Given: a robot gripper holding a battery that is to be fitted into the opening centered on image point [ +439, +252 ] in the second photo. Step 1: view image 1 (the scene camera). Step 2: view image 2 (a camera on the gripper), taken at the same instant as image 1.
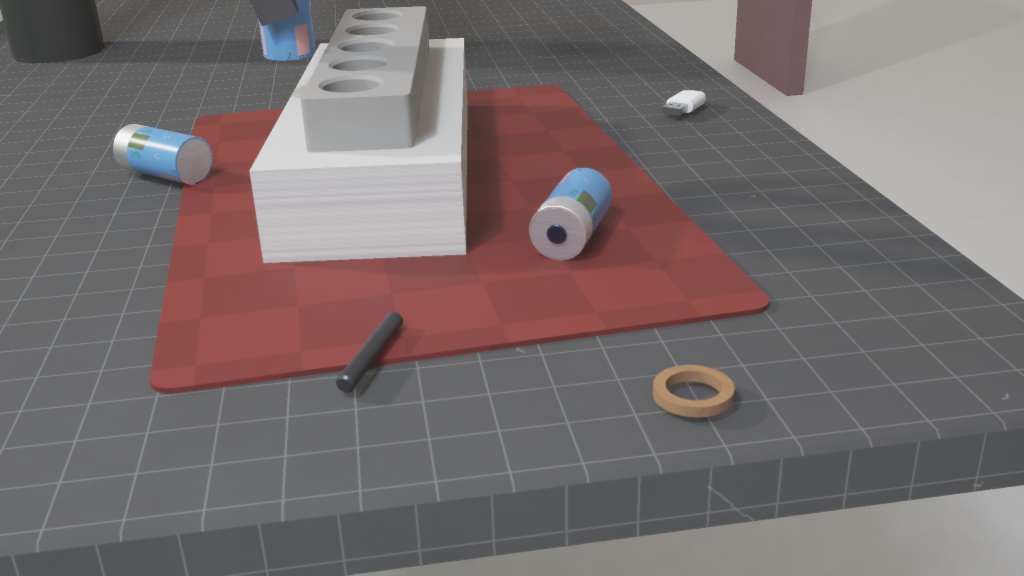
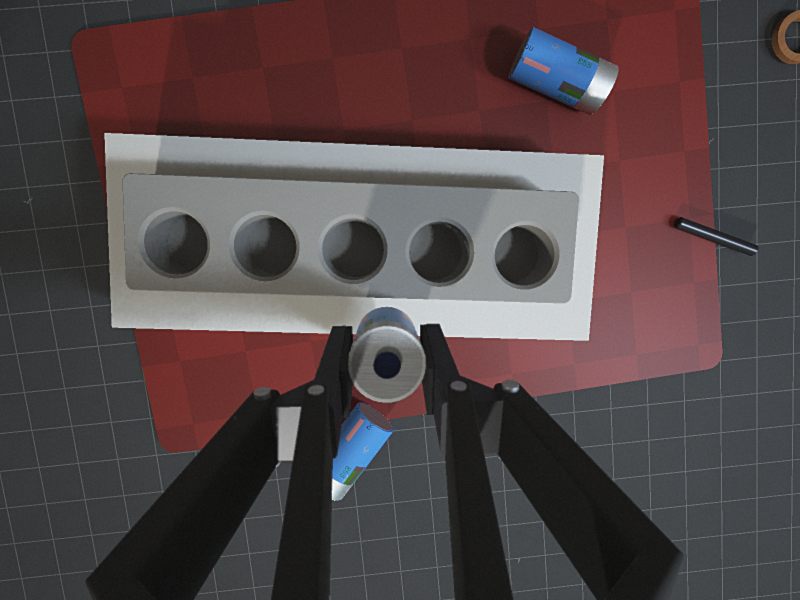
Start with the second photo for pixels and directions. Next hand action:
Shift the battery 23 mm right and 36 mm up in the image. Then guide it straight in.
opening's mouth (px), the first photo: (359, 62)
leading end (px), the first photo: (289, 54)
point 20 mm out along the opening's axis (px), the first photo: (355, 21)
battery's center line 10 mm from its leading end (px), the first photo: (287, 34)
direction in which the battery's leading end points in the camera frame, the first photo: [0.03, 0.90, 0.44]
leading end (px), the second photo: (386, 335)
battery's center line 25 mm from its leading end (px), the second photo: (386, 348)
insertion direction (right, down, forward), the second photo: [-0.04, -0.11, 0.99]
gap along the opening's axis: 0 mm
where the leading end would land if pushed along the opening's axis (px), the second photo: (386, 335)
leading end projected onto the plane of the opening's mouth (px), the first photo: (289, 55)
